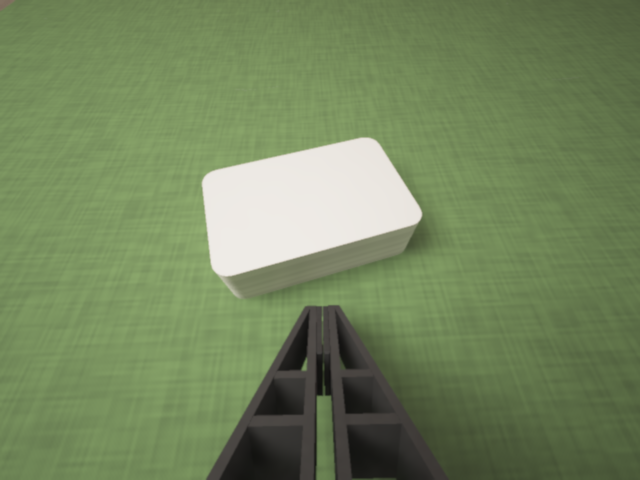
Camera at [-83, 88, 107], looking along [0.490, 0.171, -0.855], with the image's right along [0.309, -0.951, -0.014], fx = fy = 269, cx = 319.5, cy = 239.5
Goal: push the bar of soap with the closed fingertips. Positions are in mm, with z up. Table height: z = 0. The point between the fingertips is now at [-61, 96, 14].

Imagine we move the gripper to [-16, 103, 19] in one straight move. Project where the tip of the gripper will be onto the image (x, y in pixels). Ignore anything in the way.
[340, 209]

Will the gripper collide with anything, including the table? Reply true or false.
true
